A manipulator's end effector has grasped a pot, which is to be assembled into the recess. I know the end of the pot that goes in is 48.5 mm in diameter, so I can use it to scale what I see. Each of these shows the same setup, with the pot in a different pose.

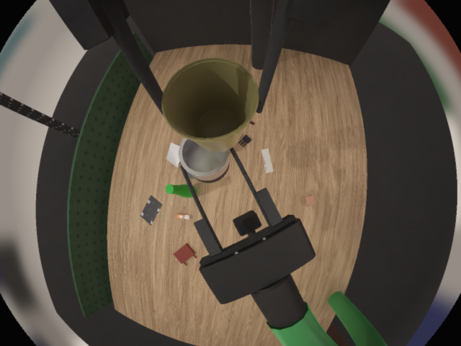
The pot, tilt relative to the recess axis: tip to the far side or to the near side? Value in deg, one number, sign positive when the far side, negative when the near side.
10
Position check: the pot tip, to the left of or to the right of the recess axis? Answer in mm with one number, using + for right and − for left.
21.9
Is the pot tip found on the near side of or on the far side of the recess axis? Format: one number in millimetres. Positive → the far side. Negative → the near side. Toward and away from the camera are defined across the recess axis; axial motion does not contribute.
7.1
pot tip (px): (218, 129)
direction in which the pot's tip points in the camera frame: [0.00, 0.03, 1.00]

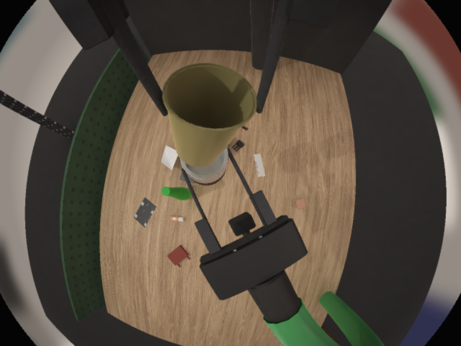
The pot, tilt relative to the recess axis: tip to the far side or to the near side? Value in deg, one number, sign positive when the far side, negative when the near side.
-1
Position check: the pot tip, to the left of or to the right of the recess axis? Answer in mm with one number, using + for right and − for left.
-2.2
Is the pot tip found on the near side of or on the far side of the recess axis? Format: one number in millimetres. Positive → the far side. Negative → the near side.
-3.3
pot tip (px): (199, 144)
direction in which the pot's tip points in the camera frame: [-0.27, 0.29, 0.92]

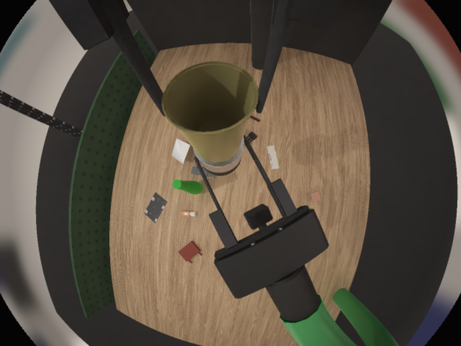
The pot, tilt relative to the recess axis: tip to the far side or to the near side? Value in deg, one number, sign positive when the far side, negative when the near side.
0
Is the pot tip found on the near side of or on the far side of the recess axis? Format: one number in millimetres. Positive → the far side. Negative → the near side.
-8.2
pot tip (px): (217, 139)
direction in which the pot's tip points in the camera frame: [-0.01, 0.21, 0.98]

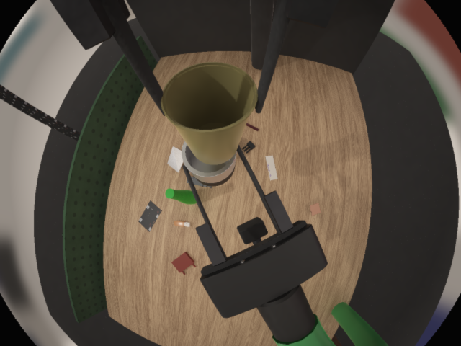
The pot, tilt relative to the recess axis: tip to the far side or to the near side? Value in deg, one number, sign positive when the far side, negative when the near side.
1
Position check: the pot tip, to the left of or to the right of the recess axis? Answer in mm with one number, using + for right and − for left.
7.8
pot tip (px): (214, 142)
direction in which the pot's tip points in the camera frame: [-0.04, 0.25, 0.97]

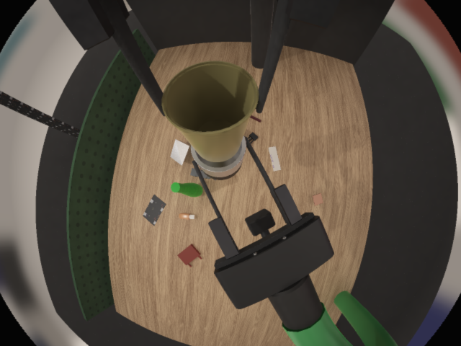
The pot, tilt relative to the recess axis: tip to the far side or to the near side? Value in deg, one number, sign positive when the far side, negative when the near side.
0
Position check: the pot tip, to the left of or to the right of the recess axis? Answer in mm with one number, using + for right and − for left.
0.0
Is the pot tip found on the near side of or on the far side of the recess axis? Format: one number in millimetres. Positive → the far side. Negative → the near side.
0.0
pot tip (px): (217, 139)
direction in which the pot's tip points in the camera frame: [-0.01, 0.21, 0.98]

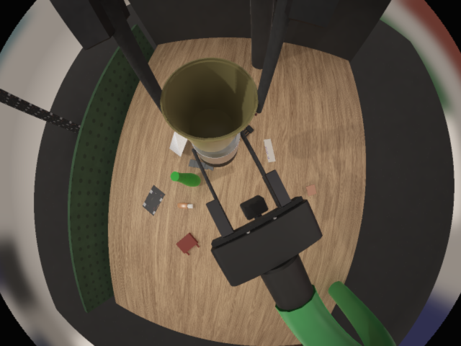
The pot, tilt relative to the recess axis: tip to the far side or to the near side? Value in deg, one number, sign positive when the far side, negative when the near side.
9
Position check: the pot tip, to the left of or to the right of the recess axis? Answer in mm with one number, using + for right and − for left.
-3.0
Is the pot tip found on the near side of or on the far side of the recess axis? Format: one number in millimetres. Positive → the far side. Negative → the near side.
-7.3
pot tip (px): (211, 129)
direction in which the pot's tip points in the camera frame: [-0.09, 0.03, 1.00]

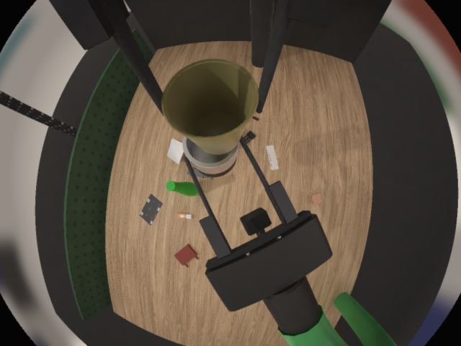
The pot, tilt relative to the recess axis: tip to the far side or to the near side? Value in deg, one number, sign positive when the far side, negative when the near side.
8
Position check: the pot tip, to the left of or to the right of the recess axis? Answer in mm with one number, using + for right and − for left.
9.5
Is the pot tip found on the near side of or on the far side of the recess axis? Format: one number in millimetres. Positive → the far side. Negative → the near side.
3.7
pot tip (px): (217, 131)
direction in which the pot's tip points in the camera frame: [0.00, 0.07, 1.00]

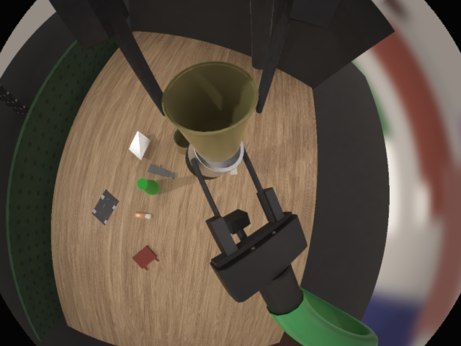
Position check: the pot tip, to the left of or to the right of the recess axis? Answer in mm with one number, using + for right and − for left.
-9.6
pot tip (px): (217, 139)
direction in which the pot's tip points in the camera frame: [-0.01, 0.21, 0.98]
